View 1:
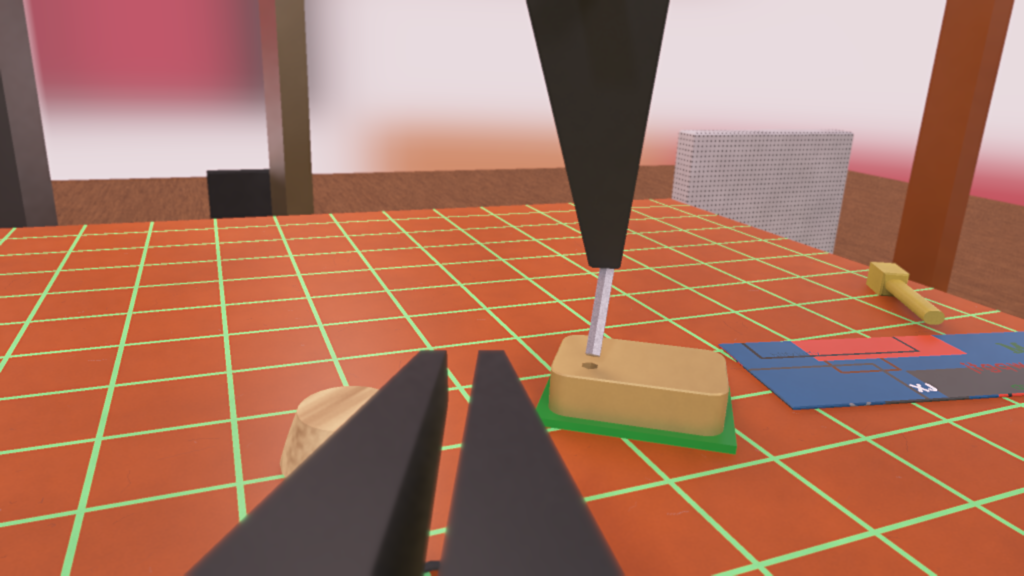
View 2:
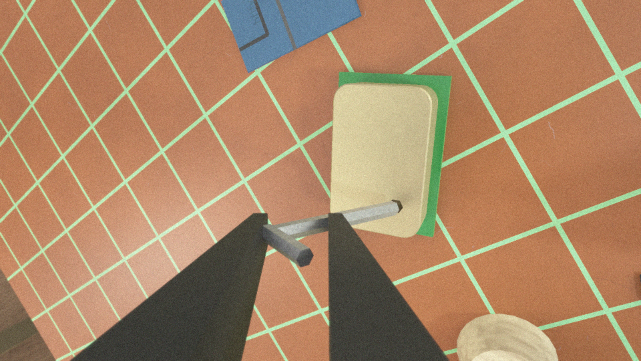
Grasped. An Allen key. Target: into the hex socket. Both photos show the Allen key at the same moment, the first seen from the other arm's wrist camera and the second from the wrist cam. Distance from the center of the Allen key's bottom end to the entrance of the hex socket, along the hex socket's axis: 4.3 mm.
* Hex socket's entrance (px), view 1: x=589, y=365
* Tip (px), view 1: x=592, y=355
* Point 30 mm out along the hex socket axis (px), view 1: x=595, y=289
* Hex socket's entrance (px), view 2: x=395, y=206
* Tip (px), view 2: x=394, y=207
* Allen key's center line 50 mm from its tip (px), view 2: x=292, y=230
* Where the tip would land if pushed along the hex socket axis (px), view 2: x=396, y=204
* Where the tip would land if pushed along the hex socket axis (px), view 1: x=591, y=366
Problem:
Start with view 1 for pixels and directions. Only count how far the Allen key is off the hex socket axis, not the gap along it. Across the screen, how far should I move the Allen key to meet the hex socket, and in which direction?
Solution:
0.7 mm to the left
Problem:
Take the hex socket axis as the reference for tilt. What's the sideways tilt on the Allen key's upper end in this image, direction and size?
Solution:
Right, 5°
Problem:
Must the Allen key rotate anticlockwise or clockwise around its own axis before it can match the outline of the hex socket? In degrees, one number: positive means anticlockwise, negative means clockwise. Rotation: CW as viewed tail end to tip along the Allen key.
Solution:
-1
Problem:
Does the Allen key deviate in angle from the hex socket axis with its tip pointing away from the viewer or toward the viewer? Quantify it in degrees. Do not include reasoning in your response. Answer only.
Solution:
Toward, 30°
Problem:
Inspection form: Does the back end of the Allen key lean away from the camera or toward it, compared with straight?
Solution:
The back end leans 30° away from the camera.
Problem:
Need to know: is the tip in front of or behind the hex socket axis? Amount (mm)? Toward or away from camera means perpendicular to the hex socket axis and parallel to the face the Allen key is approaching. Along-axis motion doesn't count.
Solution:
In front, 0.5 mm
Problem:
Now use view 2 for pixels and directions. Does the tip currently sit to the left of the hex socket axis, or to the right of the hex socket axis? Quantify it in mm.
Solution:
Right, 0.5 mm
